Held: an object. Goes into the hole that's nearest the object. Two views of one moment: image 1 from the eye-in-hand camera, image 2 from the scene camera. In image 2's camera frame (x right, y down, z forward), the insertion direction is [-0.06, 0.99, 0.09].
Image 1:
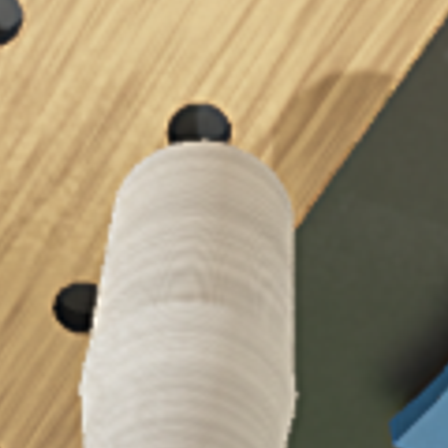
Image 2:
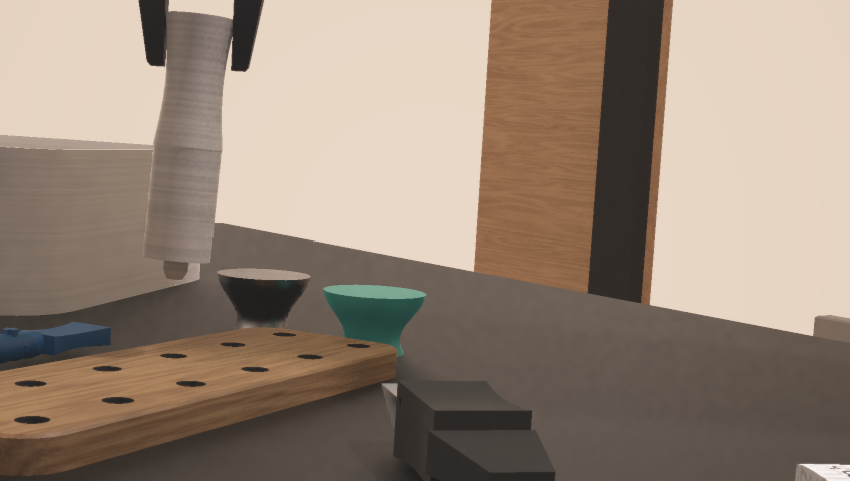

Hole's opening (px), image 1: [199, 132]
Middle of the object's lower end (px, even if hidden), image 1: [205, 196]
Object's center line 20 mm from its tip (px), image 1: [196, 292]
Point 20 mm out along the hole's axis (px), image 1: [200, 206]
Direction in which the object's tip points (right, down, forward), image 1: [0.05, -0.55, 0.83]
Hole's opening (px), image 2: [174, 355]
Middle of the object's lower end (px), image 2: [174, 278]
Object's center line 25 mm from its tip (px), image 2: [183, 191]
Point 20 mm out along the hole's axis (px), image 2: [177, 286]
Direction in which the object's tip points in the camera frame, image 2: [-0.11, 0.99, 0.05]
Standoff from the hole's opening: 2.26 cm
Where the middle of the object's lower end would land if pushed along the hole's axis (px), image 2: [171, 357]
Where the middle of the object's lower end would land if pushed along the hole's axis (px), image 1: [203, 113]
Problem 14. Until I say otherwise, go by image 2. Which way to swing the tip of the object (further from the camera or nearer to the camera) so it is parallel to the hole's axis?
Further
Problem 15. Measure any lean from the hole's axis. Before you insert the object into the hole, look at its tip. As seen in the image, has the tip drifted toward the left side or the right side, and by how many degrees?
The left side, 3 degrees
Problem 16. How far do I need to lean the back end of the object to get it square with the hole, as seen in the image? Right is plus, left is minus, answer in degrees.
-3°
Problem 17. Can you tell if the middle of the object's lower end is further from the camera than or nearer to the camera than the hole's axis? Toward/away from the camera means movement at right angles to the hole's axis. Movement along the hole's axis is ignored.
Nearer
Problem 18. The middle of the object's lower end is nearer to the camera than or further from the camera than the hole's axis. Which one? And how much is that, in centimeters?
Nearer, 0.23 cm
